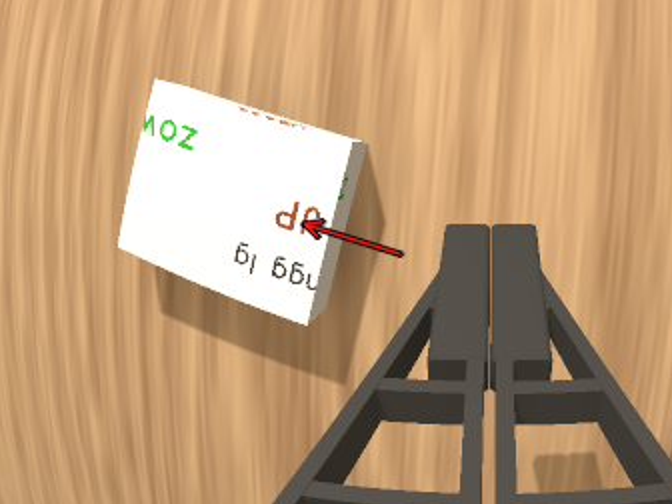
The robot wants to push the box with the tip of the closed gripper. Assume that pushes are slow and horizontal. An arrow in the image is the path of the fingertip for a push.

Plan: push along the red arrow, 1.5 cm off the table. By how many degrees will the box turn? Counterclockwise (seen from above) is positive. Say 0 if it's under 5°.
0
